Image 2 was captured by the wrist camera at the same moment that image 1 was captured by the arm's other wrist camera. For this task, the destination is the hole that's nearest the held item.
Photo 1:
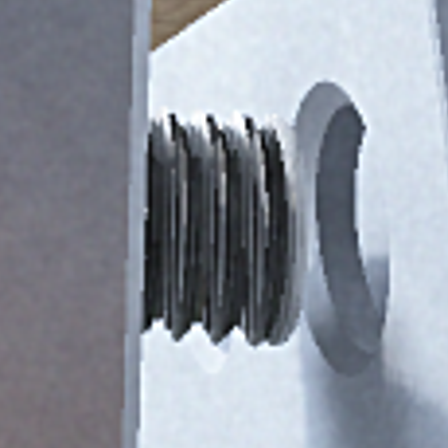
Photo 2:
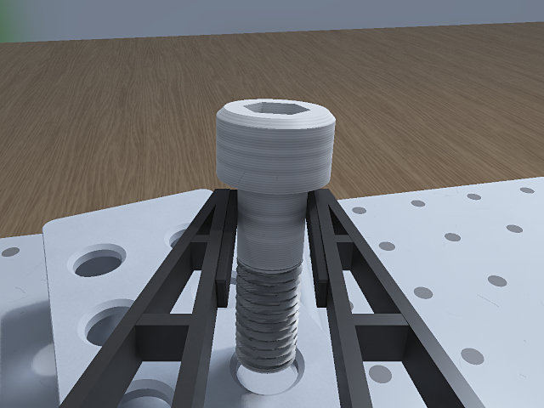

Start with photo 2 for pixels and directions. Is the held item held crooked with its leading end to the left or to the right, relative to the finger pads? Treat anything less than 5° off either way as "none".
none

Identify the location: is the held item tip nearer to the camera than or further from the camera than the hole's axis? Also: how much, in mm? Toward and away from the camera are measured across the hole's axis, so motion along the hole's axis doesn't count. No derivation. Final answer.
0.7 mm further

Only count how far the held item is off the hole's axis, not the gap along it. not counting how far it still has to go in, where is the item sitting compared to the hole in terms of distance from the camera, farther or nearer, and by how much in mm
farther, 0.7 mm

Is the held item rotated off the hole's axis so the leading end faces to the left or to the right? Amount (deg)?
2.4° left

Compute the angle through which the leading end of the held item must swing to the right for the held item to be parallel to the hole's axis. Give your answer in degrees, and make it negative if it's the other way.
2.4

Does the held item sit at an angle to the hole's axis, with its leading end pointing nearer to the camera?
yes

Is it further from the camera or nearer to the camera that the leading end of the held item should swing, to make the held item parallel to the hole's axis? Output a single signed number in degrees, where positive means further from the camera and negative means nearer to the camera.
7.4
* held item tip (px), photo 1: (284, 230)
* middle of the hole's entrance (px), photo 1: (333, 226)
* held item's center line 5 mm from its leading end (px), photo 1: (224, 226)
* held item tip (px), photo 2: (265, 353)
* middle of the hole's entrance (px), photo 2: (267, 364)
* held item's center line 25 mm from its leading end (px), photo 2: (268, 287)
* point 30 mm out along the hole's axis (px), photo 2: (266, 292)
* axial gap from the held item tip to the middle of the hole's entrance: 3.9 mm
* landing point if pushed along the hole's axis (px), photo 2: (265, 362)
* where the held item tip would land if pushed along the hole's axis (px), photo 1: (330, 229)
